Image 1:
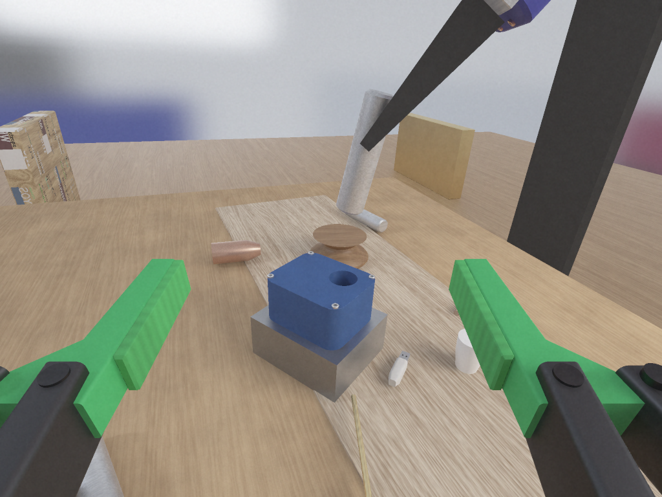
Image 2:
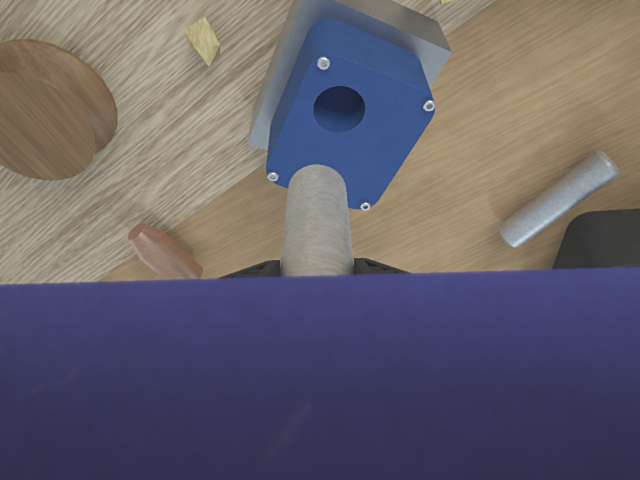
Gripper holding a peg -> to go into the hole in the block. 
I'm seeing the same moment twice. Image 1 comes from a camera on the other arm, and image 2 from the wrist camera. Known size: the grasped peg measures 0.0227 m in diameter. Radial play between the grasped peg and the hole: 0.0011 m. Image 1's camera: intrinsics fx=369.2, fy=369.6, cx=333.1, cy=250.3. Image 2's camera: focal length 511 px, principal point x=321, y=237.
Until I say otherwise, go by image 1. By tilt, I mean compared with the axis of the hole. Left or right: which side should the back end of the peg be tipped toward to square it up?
Left
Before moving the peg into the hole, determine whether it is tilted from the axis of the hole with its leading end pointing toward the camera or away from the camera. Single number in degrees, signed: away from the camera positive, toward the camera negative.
+1
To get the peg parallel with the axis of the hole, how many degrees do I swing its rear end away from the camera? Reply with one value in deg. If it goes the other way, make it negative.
+1
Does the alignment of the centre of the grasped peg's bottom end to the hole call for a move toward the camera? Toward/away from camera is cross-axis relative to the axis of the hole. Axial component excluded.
Yes
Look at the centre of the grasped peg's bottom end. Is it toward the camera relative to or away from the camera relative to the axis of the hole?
Away
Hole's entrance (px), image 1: x=343, y=278
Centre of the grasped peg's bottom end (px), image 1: x=348, y=209
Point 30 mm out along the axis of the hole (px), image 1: x=345, y=246
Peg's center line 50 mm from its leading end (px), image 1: x=365, y=149
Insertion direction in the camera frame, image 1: [-0.04, 0.89, 0.46]
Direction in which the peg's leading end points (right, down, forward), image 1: [-0.23, 0.85, 0.48]
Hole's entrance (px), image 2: x=339, y=110
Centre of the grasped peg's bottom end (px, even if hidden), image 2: x=317, y=188
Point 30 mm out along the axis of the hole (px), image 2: x=342, y=145
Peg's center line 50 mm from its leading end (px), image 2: x=317, y=263
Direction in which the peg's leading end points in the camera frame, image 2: [-0.01, -0.55, 0.84]
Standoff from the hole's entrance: 0.0583 m
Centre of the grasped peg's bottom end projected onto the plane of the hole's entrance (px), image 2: x=315, y=111
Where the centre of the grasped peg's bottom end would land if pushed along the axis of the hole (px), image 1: x=344, y=271
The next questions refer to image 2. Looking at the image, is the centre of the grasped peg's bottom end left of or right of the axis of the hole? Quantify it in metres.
Left, 0.0112 m
